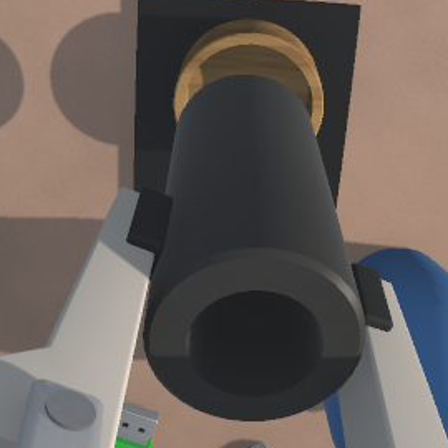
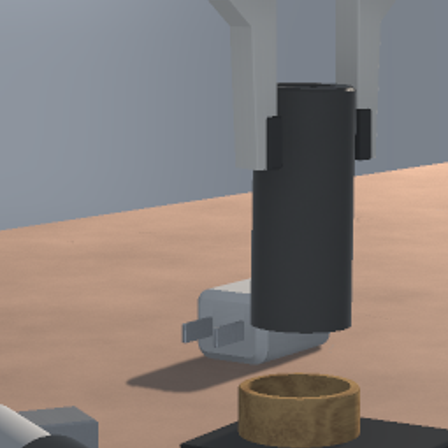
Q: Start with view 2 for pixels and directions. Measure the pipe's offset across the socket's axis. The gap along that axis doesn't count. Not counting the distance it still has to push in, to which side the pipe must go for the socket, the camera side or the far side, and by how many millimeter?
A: To the far side, 1.2 mm.
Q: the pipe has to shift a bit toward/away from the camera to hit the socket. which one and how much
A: away, 1.2 mm
